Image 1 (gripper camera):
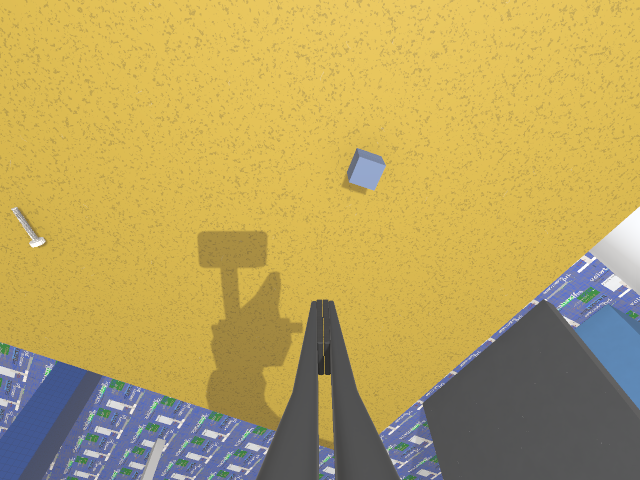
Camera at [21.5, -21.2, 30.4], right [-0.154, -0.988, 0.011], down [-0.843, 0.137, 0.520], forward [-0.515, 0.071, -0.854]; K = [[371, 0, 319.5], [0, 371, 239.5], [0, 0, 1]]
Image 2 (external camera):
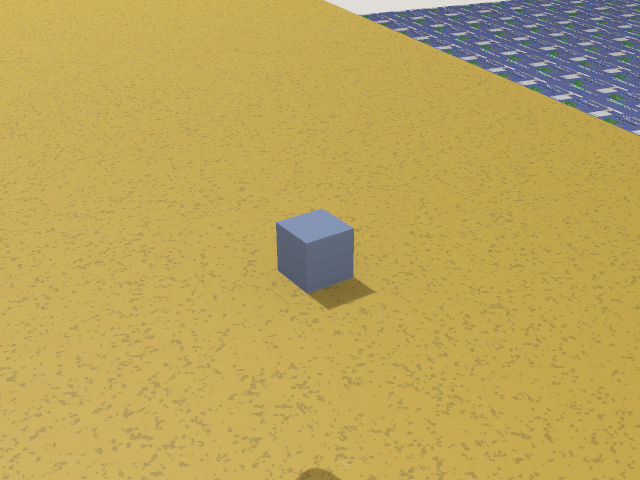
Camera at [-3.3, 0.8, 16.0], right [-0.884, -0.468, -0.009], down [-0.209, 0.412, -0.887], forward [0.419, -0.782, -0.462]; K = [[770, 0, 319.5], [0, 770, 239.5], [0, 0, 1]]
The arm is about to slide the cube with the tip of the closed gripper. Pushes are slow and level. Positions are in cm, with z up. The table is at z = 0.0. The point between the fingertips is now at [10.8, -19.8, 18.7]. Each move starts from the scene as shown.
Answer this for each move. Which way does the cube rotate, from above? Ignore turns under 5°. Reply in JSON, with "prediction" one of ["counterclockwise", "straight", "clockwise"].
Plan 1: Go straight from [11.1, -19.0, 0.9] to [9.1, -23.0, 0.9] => {"prediction": "counterclockwise"}
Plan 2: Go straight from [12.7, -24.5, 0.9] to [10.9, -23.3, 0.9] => {"prediction": "counterclockwise"}
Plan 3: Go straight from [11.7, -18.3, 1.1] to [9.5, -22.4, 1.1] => {"prediction": "counterclockwise"}
